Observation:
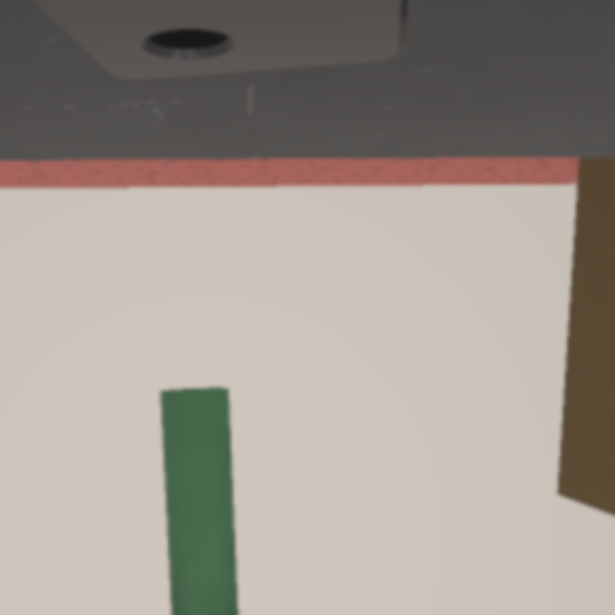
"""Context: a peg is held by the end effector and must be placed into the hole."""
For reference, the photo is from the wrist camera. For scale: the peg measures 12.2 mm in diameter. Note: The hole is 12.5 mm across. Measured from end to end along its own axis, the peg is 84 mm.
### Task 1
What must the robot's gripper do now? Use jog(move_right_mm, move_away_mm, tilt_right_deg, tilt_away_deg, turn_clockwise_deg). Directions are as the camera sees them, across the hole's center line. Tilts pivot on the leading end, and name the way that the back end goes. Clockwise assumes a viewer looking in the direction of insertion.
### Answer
jog(0.1, -5.3, -2, 6, 0)
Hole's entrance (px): (188, 44)
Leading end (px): (194, 389)
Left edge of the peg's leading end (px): (159, 391)
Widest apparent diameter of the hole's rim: 79 px
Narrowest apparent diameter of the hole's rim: 26 px
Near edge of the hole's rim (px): (188, 31)
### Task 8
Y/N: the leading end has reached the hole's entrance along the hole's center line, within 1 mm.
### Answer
No
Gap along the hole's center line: 53.8 mm
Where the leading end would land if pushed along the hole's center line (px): (188, 55)
